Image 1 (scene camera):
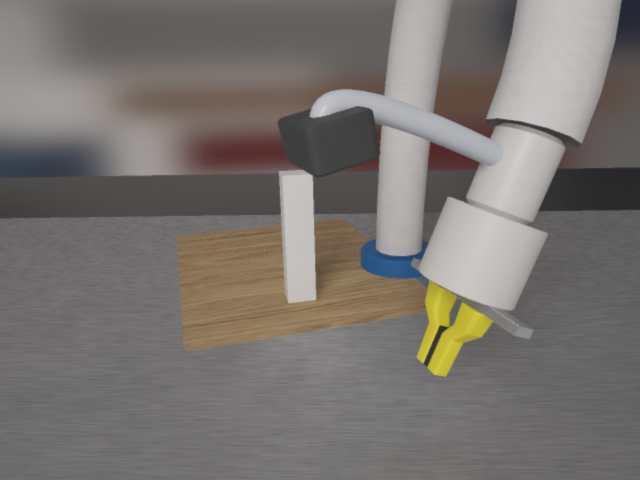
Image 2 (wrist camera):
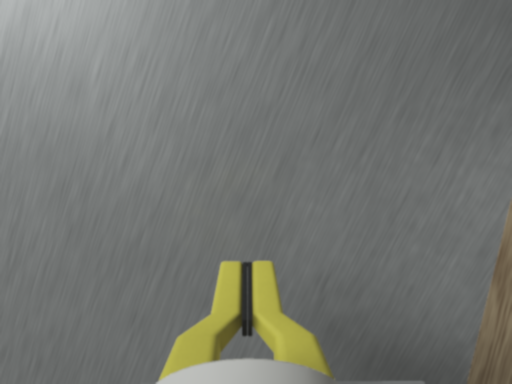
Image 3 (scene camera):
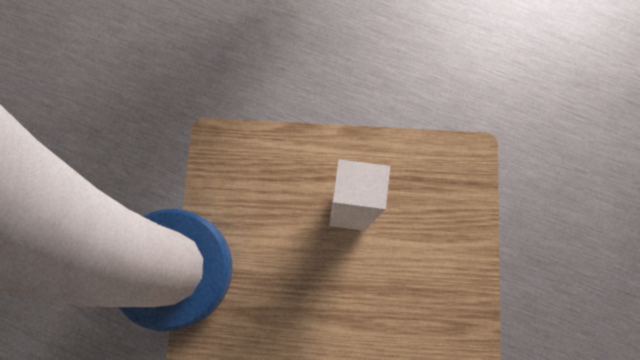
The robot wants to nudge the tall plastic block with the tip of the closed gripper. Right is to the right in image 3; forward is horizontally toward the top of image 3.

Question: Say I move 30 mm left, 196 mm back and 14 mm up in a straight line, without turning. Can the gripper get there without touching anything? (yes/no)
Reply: yes
